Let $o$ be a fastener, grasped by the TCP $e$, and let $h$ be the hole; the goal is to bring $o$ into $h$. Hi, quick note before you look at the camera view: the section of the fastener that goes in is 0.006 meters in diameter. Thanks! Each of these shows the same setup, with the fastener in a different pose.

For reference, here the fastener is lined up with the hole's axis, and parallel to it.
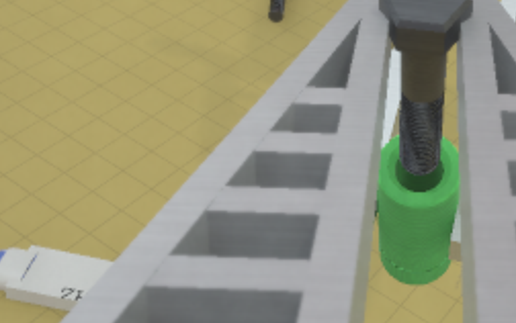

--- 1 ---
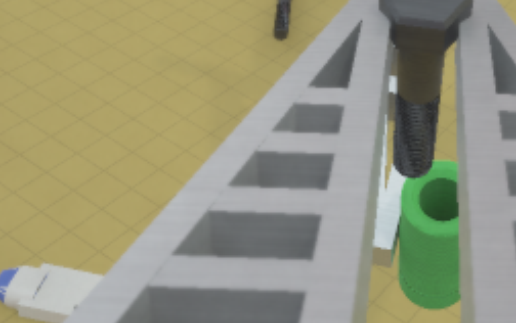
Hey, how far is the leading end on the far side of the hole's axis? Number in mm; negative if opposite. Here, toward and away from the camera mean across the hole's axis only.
0.5

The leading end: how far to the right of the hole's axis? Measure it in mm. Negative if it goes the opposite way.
-4.8

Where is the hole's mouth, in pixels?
x=442, y=196

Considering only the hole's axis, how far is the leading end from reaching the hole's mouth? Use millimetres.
9.3 mm

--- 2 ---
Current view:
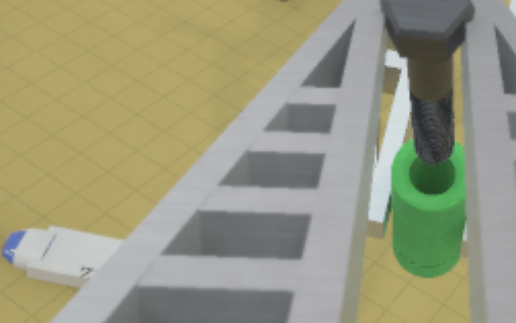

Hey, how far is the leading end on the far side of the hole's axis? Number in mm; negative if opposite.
0.1

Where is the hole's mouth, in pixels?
x=432, y=170

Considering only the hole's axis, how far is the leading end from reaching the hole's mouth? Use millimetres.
7.9 mm

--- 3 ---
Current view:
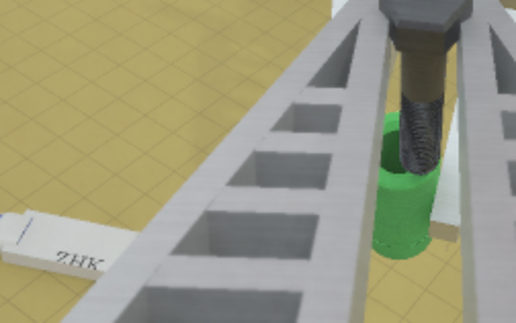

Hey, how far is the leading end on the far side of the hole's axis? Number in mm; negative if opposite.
-2.8

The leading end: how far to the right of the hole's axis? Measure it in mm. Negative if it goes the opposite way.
3.1

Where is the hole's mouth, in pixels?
x=399, y=148

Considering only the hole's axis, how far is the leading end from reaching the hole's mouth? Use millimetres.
2.9 mm

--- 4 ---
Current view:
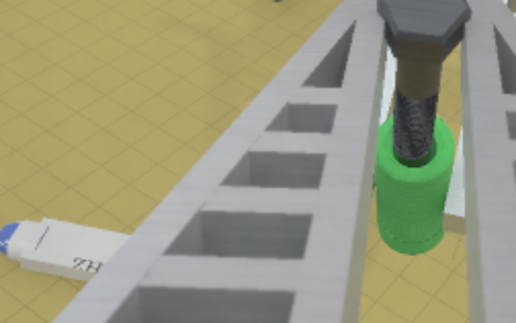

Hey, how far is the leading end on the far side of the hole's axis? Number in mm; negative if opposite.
-4.1

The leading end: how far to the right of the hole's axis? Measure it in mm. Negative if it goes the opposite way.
-0.3

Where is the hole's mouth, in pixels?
x=414, y=143

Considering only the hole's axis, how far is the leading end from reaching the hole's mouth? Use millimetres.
8.6 mm

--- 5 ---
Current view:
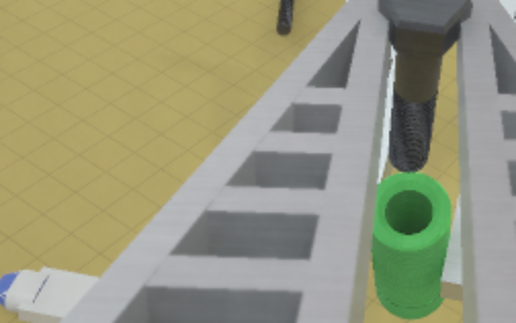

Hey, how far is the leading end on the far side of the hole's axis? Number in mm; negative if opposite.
4.5

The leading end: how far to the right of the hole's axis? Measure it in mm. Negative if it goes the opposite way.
0.2

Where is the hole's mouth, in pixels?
x=408, y=209

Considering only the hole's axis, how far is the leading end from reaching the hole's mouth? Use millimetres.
8.4 mm

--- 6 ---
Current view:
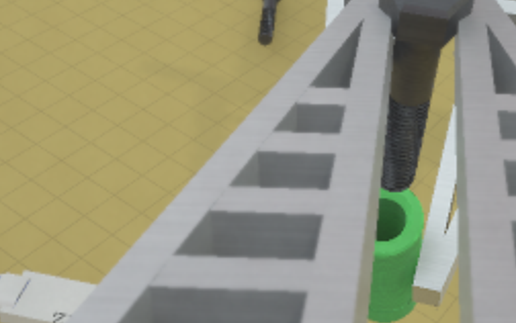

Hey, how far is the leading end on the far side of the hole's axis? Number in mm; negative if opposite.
-1.5

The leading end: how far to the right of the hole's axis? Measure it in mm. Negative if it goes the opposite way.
1.7

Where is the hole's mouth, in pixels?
x=383, y=216

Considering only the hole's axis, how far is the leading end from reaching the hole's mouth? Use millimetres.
16.8 mm

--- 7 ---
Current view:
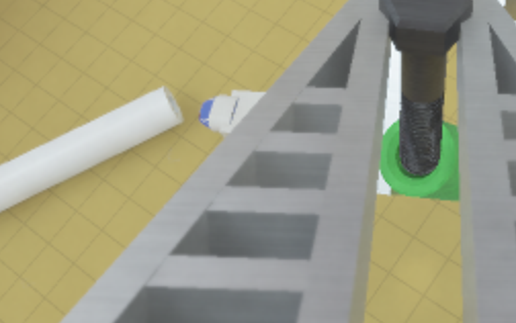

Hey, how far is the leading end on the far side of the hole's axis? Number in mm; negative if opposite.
-4.0

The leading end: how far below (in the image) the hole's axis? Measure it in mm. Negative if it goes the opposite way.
0.3

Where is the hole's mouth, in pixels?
x=414, y=154

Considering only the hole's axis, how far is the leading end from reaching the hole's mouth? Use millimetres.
8.4 mm
